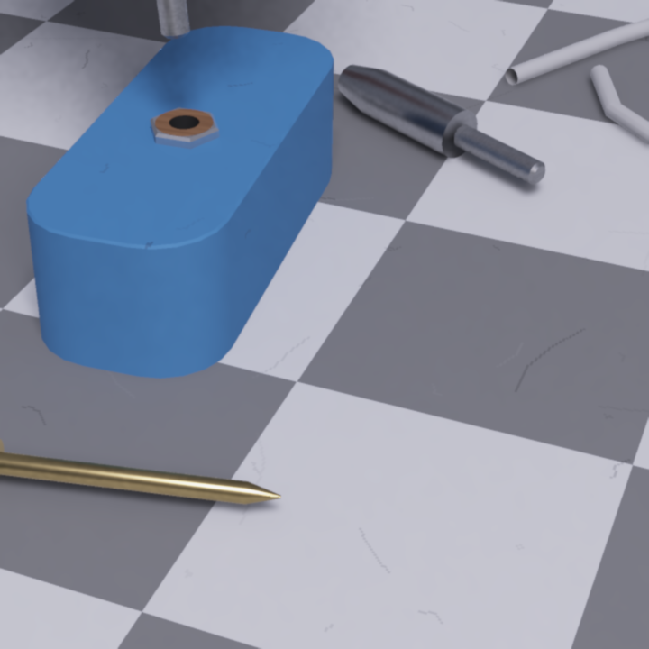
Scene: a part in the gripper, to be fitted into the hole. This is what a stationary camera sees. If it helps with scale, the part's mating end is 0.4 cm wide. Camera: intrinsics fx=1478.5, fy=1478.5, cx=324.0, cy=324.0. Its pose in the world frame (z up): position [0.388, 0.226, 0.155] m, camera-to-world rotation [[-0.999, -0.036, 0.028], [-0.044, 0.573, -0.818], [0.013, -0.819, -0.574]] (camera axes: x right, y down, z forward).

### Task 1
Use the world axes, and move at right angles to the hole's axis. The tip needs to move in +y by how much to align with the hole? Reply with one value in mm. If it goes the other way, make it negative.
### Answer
0
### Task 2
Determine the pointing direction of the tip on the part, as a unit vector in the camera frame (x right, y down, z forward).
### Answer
[0.10, 0.89, 0.44]
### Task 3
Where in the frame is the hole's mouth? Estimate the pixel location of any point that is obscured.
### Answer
[184, 122]
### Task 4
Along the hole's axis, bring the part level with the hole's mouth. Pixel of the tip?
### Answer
[180, 123]
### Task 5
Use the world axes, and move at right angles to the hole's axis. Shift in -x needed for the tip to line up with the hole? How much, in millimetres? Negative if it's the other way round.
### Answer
1
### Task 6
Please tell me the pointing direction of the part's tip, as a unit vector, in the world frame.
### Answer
[-0.12, 0.14, -0.98]
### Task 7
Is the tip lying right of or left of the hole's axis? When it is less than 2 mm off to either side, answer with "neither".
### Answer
neither
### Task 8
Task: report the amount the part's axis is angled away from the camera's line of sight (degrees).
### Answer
75 degrees
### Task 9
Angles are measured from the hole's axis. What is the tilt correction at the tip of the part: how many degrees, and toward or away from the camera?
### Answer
9° away from the camera
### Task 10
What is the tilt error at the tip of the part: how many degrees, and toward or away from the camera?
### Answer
9° toward the camera
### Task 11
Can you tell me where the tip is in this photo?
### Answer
[176, 36]
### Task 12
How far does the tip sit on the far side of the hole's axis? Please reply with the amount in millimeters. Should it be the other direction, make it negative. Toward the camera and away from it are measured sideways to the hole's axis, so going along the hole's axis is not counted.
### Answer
0
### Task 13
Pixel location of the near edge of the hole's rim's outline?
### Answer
[184, 129]
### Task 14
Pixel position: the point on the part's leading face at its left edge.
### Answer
[166, 37]
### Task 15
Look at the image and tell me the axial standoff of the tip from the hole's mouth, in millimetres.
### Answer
13 mm
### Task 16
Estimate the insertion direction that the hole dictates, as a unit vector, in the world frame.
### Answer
[0.00, 0.00, -1.00]
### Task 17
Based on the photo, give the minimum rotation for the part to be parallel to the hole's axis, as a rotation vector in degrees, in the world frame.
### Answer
[-8, -7, 0]
